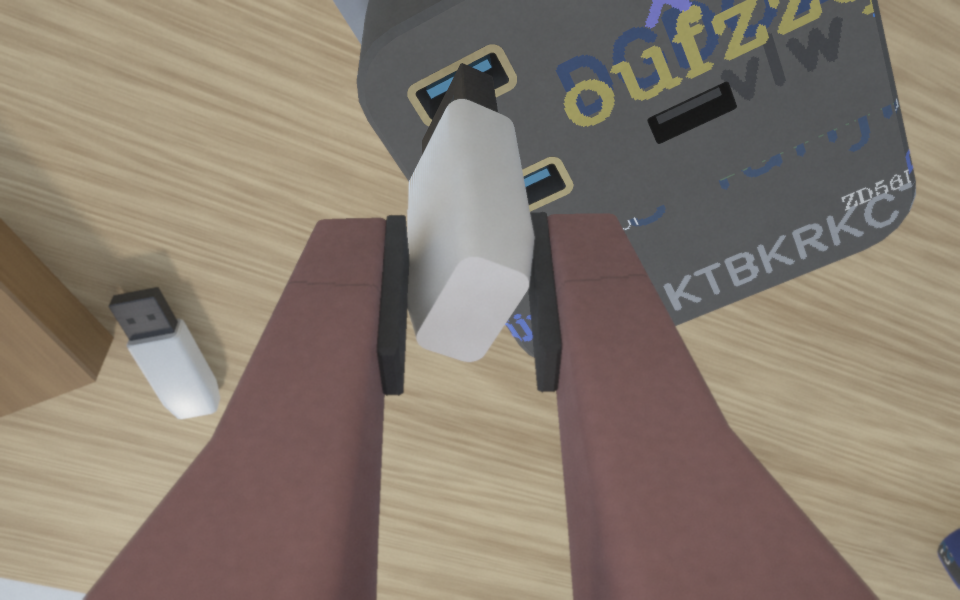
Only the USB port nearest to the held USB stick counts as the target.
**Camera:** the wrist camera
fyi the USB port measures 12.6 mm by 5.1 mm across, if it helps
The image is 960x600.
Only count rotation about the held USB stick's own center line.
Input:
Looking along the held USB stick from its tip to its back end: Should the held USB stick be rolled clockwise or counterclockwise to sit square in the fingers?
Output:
clockwise

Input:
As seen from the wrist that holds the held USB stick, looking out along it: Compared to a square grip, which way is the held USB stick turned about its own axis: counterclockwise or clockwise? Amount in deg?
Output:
clockwise, 27°
